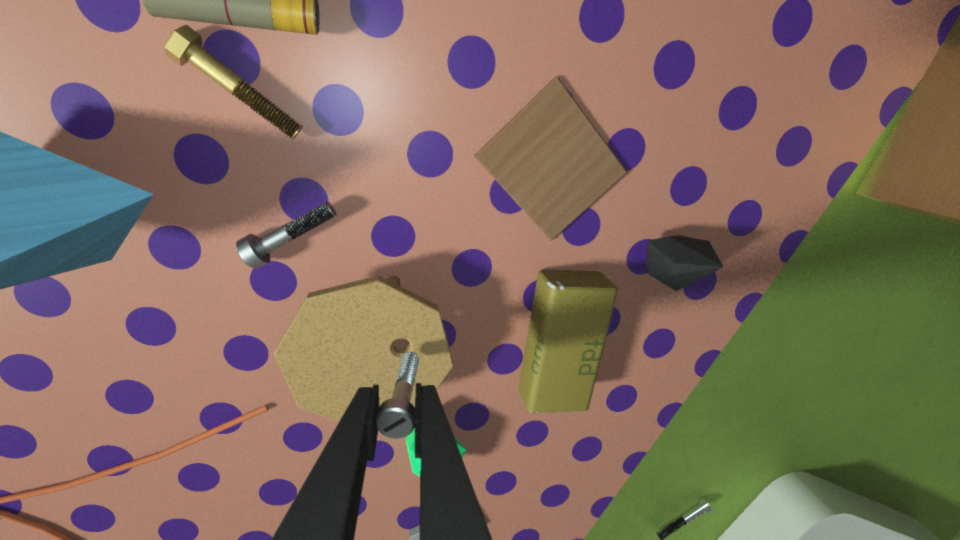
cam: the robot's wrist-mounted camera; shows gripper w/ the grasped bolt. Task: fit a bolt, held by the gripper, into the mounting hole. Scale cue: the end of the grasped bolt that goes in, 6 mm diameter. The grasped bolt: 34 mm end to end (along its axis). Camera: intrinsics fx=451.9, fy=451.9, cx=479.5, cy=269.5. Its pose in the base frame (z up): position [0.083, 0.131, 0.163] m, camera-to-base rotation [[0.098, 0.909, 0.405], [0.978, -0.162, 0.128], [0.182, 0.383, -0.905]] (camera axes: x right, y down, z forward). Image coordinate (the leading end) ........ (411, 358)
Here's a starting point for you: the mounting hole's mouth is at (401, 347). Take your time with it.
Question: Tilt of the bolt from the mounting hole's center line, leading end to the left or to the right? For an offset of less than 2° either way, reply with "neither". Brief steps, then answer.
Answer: Leading end at (411, 358)
30 mm back along its center line: (396, 416)
If it were straight, that would be at (415, 415)
The difference has a component of 18.9 px to the left
At about 3.45 px/mm, that's 18.9 / 3.45 = 5.5 mm
Its back end leans asin(5.5 / 30) = 11° that way, so its leading end points to the right
Answer: right
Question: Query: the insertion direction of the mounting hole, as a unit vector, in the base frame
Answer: [0.00, 0.00, -1.00]
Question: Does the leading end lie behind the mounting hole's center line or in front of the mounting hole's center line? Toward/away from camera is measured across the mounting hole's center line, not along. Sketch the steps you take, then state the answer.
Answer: Leading end at (411, 358), mounting hole at (401, 347)
Gap along the axis ≈ 4.7 mm
Pushed straight in, it lands at (410, 350)
Its miss has a component of 3.9 px away from the viewer
Scale that way ≈ 2.35 px/mm
Offset = 3.9 / 2.35 = 1.7 mm
Answer: behind
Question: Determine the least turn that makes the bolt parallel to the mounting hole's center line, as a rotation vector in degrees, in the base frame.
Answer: [-10, 1, 0]
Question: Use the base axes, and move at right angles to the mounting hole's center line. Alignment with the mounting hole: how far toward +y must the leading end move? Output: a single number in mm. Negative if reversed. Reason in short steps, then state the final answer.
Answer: Move to the right ≈ -3.0 mm, along [0.11, 0.99, 0.00]
Move away from the viewer ≈ -1.6 mm, along [0.99, -0.11, 0.00]
y: -3.0 × 0.99 + -1.6 × -0.11 = -2.8 mm
Answer: -2.8
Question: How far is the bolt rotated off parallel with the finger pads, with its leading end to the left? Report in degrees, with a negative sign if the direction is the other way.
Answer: -6
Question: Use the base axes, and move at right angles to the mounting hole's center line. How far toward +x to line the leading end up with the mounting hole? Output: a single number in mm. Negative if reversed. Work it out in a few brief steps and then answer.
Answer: Move to the right ≈ -3.0 mm, along [0.11, 0.99, 0.00]
Move away from the viewer ≈ -1.6 mm, along [0.99, -0.11, 0.00]
x: -3.0 × 0.11 + -1.6 × 0.99 = -1.9 mm
Answer: -1.9
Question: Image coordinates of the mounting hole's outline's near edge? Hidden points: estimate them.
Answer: (401, 340)
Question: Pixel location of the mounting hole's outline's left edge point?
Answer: (392, 348)
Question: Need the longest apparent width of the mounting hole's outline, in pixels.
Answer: 18
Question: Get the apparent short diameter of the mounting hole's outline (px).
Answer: 15
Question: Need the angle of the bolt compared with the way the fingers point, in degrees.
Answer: 8
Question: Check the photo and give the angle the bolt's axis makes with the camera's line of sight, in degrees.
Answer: 35
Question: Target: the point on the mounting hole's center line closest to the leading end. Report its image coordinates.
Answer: (402, 355)
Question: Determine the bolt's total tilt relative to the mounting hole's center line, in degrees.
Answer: 11
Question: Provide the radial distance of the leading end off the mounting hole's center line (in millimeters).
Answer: 3.4
